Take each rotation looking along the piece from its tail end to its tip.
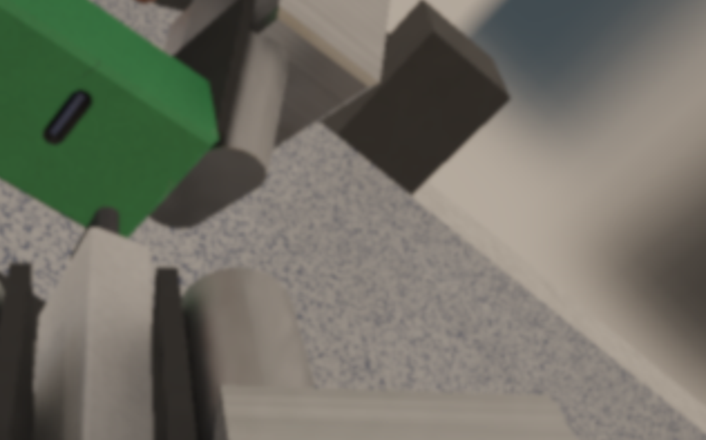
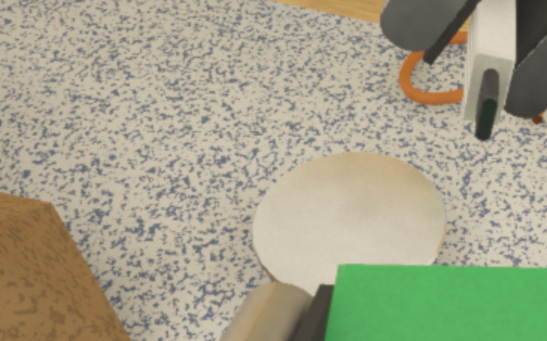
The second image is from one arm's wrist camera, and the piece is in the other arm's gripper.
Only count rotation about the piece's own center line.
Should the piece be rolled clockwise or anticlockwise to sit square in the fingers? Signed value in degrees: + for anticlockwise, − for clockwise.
23.0
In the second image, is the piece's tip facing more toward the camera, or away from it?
toward
